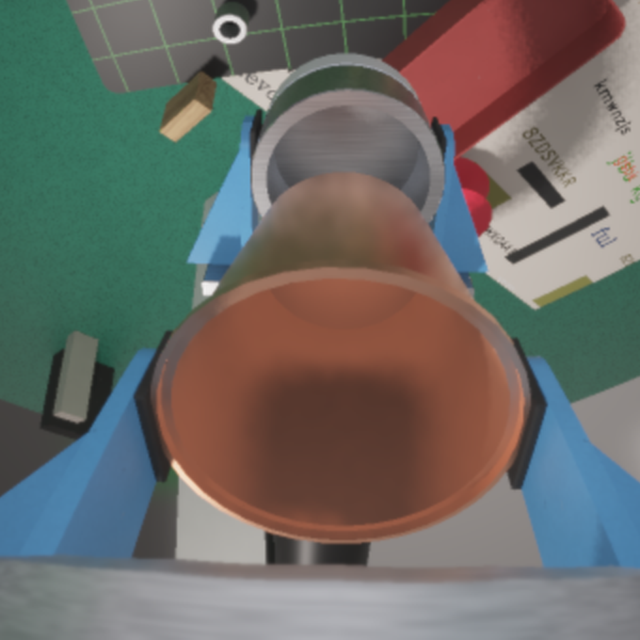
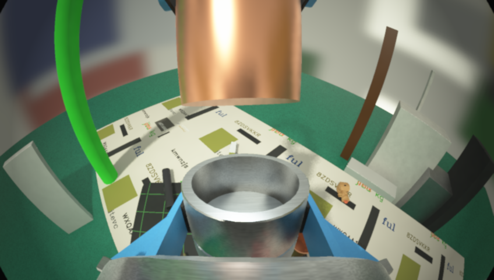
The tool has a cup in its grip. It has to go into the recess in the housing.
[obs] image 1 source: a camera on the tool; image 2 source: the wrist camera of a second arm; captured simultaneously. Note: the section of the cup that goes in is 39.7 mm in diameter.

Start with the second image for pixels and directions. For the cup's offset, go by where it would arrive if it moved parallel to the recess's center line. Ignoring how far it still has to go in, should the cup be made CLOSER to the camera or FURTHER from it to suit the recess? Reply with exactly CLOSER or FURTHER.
FURTHER

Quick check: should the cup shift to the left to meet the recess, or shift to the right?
It should shift to the right.

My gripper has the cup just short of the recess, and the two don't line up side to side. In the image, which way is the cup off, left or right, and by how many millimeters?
Left, 1.8 mm

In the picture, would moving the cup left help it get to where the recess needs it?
No

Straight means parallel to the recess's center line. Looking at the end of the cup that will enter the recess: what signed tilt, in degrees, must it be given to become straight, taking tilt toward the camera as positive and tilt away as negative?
-8°

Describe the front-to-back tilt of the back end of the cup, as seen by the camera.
Leaning away from the camera

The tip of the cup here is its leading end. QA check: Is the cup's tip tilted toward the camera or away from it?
The tip is tilted 8° toward the camera.

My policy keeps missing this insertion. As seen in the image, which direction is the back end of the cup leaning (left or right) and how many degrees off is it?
Left, 2 degrees

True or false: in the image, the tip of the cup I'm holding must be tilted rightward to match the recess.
False

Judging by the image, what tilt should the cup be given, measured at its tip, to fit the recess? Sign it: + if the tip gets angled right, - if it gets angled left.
-2°
